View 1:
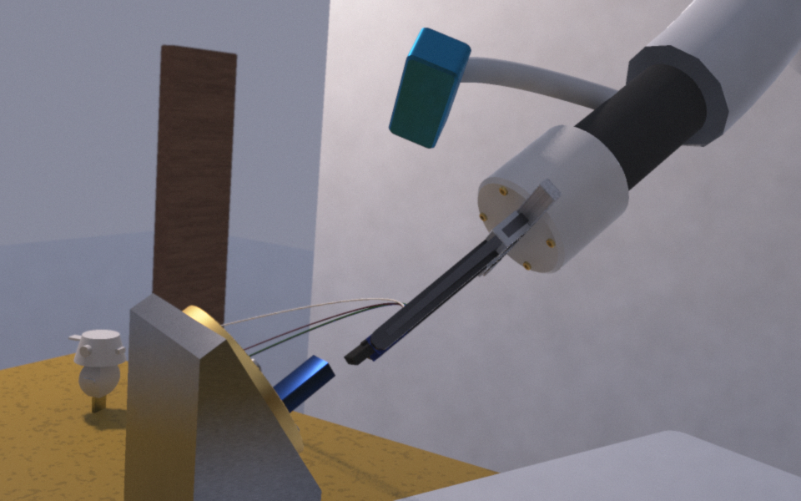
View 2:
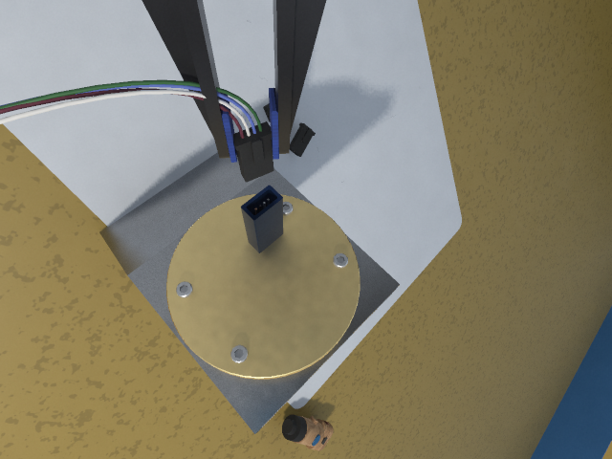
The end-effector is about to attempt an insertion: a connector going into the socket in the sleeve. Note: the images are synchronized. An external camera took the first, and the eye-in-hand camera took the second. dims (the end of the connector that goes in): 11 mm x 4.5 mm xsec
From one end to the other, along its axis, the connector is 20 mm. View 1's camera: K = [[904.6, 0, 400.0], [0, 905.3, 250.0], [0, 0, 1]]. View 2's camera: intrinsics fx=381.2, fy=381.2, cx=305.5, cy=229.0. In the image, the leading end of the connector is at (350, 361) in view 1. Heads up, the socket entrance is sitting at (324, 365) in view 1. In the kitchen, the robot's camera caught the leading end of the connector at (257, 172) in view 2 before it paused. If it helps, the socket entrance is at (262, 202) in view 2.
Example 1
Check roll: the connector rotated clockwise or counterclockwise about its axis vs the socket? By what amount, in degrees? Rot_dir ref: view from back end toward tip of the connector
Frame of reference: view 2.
Clockwise, 16 deg

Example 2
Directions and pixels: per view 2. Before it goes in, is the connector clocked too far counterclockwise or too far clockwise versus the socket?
clockwise

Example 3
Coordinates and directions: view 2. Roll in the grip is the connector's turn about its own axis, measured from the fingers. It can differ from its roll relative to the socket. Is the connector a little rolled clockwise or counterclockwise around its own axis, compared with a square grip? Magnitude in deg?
Counterclockwise, 21 deg

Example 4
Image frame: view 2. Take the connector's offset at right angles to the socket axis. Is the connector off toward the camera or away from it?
away

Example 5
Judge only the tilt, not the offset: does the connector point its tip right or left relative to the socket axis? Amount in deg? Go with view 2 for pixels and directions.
Right, 1 deg

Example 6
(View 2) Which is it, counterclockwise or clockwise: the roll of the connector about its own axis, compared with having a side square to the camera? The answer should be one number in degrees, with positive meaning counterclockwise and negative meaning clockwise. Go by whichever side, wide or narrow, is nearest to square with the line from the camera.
18

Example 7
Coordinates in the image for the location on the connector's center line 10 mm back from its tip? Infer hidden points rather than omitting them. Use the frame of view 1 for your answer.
(366, 348)

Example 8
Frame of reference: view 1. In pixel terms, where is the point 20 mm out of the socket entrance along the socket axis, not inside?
(357, 338)

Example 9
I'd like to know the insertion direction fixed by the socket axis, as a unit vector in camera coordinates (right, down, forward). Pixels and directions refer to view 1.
[-0.73, 0.57, -0.38]

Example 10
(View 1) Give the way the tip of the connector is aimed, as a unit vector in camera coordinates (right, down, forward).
[-0.74, 0.54, -0.40]

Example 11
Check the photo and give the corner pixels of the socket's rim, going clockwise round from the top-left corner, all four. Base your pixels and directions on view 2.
(245, 206), (269, 188), (278, 197), (254, 216)

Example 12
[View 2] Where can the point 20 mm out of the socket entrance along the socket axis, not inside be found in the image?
(258, 171)

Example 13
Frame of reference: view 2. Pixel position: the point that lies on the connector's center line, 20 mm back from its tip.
(251, 133)

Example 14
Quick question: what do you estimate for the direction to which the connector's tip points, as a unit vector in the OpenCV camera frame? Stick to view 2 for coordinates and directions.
[-0.02, 0.46, 0.89]

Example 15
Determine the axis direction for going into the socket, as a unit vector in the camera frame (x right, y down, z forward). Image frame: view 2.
[-0.05, 0.44, 0.90]

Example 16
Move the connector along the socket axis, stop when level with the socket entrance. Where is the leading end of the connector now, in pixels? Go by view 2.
(259, 188)

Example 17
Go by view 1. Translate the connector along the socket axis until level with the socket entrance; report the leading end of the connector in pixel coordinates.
(332, 375)
